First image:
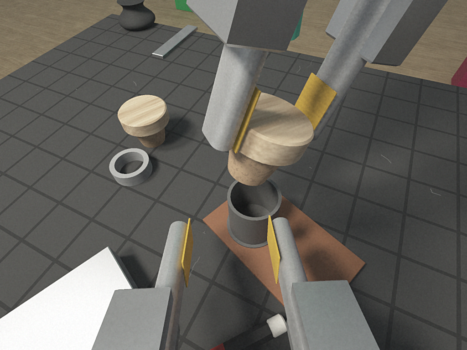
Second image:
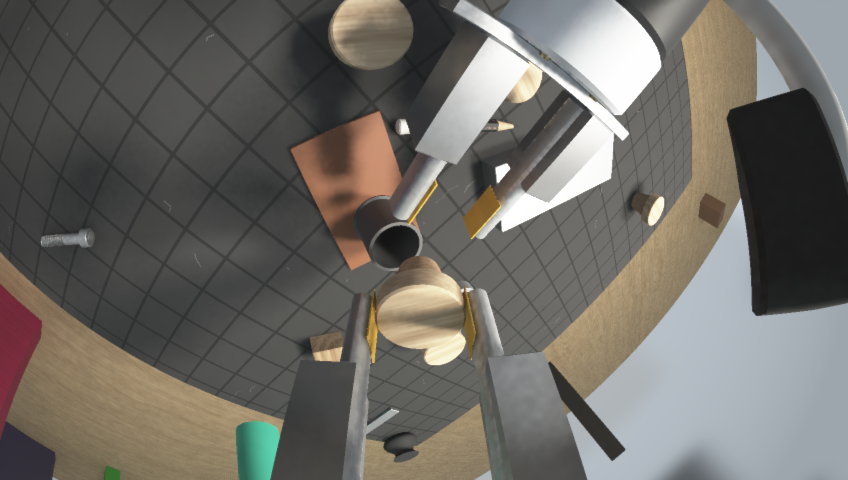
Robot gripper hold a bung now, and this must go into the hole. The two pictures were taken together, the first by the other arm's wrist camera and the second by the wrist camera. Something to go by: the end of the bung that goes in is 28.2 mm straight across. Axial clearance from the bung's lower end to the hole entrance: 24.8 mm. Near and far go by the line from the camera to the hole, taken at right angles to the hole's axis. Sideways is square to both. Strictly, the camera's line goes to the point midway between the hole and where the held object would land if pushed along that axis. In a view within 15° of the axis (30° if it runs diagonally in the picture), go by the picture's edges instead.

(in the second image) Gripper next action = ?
Tilt the bung's back end 18° right and 9° away from the camera, pivoting on its leading end. Shift the bung 2.7 mm left and 3.3 mm towards the camera. Then guide it straight in.
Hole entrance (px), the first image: x=254, y=195
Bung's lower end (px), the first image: x=247, y=170
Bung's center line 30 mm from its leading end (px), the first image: x=269, y=123
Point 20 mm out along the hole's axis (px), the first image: x=255, y=175
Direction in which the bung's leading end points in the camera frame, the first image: [-0.29, 0.69, 0.67]
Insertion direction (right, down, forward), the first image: [0.03, 0.60, 0.80]
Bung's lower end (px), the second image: x=418, y=273
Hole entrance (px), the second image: x=396, y=247
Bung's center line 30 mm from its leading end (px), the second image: x=420, y=314
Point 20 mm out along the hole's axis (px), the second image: x=408, y=266
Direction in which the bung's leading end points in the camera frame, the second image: [-0.03, -0.51, 0.86]
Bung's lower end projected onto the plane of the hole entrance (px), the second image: x=402, y=248
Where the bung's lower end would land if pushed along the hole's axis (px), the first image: x=247, y=196

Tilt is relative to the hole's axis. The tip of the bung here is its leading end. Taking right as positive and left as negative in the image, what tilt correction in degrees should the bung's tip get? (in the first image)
18°

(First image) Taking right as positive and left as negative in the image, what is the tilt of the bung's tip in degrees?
-18°
